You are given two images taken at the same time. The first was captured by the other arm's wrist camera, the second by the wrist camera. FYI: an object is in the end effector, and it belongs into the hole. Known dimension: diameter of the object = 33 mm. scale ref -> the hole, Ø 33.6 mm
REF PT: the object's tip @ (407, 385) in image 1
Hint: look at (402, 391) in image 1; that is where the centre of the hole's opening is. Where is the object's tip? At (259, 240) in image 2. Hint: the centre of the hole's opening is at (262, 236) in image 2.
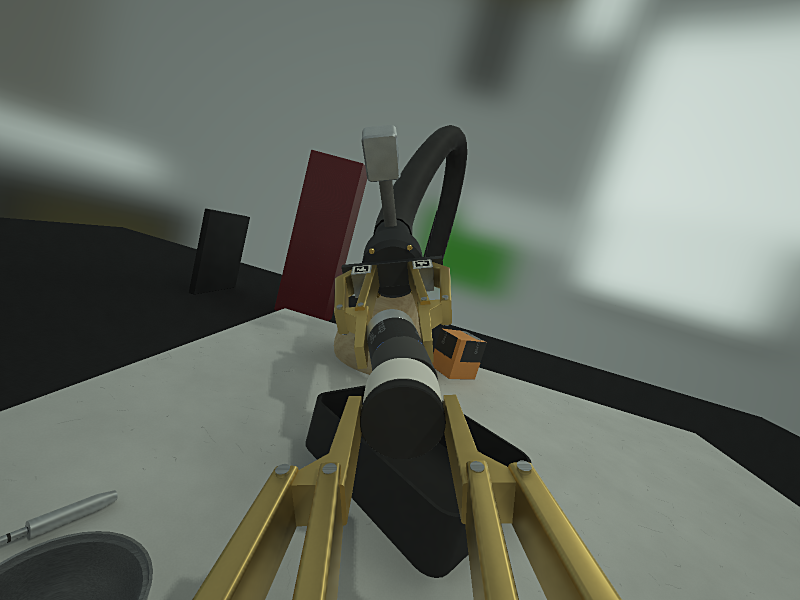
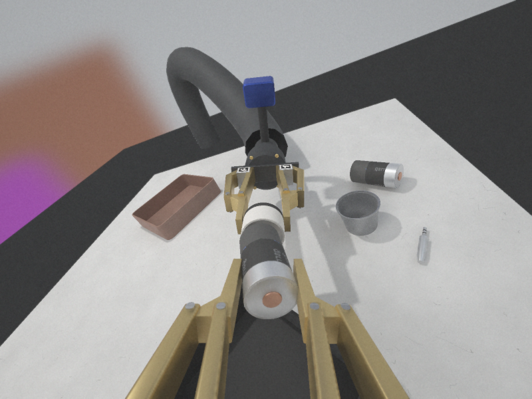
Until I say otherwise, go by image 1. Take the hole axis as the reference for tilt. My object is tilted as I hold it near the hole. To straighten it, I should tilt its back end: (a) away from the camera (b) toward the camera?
a
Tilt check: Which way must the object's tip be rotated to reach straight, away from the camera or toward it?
The tip must be rotated 6° toward the camera.
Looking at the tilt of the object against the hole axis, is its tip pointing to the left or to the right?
right
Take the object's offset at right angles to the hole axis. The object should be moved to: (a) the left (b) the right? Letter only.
a
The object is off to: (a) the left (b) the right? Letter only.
b
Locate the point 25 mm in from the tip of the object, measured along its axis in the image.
(399, 359)
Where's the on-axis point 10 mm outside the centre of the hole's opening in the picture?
(402, 380)
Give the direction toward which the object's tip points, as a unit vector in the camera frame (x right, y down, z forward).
[0.17, 0.36, -0.92]
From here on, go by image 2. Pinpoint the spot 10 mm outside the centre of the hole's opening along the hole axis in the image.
(262, 244)
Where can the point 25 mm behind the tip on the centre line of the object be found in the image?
(263, 259)
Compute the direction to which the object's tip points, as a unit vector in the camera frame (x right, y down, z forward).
[-0.15, -0.37, 0.92]
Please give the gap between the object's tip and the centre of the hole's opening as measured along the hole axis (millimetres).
5.1
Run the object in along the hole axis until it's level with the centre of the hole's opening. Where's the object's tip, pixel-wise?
(259, 236)
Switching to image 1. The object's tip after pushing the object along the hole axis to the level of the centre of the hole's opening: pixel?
(407, 390)
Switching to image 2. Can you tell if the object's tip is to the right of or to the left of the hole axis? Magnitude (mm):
2.5 mm left
